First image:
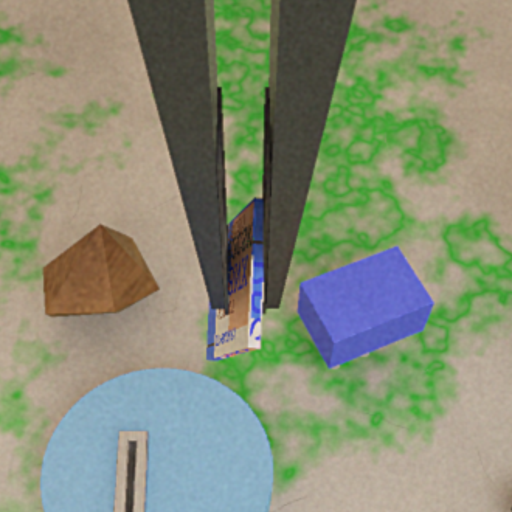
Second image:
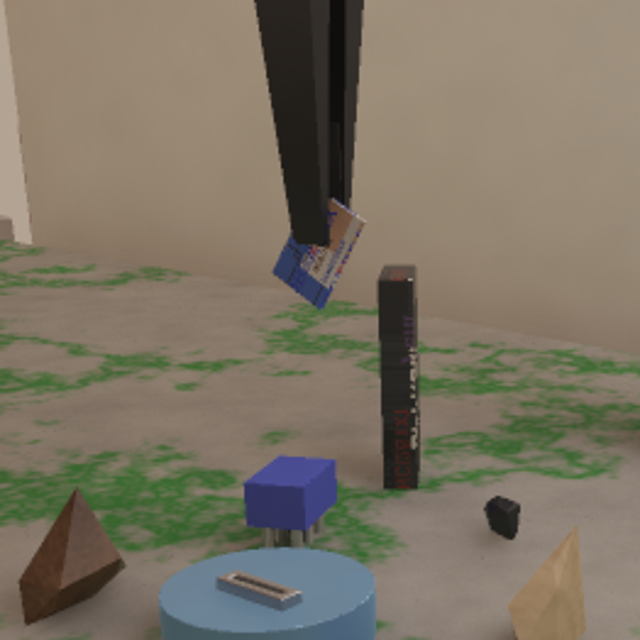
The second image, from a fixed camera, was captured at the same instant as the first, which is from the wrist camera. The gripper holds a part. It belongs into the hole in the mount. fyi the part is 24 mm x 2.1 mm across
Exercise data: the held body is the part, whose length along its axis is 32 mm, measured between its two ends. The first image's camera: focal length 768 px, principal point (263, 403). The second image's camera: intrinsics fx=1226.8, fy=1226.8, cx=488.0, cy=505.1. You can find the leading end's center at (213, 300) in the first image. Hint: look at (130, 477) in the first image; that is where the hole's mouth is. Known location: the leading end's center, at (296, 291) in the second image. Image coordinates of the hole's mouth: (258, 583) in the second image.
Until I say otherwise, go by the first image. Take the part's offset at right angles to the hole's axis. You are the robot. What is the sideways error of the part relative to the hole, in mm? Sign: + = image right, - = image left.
+29.4 mm
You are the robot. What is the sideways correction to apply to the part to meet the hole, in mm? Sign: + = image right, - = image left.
-29.4 mm
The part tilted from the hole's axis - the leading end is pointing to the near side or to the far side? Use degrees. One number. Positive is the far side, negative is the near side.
+27
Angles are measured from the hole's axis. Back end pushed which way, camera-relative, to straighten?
Away from the camera.
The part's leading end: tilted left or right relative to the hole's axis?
left
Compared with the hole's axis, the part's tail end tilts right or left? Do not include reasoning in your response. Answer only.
right
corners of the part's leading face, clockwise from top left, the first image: (211, 240), (221, 241), (216, 360), (205, 360)
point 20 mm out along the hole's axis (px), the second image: (254, 527)
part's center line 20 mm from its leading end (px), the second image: (323, 236)
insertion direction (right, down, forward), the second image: [0.00, 0.94, 0.33]
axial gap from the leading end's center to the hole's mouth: 92.7 mm
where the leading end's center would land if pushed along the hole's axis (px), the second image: (311, 554)
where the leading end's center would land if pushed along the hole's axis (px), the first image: (226, 463)
